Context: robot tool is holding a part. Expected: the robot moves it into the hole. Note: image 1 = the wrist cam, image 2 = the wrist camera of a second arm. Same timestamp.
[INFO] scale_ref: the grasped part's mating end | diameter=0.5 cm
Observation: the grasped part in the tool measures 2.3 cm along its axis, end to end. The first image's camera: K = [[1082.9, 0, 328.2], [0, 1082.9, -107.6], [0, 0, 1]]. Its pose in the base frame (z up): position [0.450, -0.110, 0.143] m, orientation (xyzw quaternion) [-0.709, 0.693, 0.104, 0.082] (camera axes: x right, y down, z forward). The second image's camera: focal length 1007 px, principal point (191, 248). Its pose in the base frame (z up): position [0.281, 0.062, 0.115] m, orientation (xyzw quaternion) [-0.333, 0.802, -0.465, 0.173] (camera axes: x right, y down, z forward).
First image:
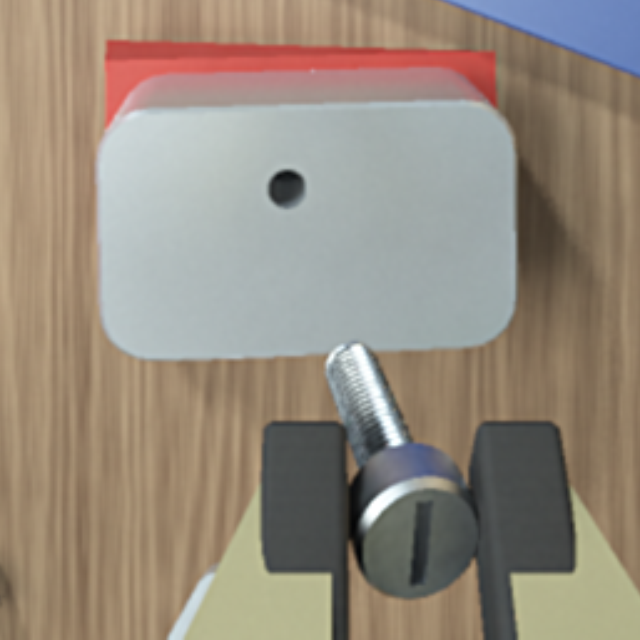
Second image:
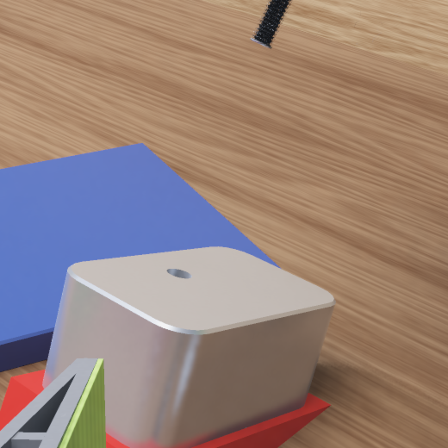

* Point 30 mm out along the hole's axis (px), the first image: (291, 270)
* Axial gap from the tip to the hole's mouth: 50 mm
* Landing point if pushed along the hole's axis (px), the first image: (323, 200)
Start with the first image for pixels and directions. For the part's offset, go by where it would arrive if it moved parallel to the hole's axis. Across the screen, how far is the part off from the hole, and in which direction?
5 mm to the right
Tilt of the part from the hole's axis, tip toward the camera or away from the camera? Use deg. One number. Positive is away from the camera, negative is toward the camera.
-7
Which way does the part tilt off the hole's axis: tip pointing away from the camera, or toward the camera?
Toward
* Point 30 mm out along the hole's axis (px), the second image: (214, 135)
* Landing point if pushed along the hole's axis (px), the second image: (200, 274)
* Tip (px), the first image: (351, 366)
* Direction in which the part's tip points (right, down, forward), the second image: [-0.41, 0.89, 0.23]
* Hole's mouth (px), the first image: (287, 189)
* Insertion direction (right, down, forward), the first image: [-0.05, -0.02, 1.00]
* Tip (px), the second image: (260, 44)
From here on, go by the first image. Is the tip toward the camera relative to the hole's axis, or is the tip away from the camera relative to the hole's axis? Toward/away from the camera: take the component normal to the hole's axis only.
Away
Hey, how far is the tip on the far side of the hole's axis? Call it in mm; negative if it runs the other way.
2
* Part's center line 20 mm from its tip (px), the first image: (410, 517)
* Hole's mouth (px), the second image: (179, 273)
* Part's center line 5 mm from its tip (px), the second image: (271, 20)
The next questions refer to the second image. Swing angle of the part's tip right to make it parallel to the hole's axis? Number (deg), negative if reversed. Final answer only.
10
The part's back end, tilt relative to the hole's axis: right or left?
Right
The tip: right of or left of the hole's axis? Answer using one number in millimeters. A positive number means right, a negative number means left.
4
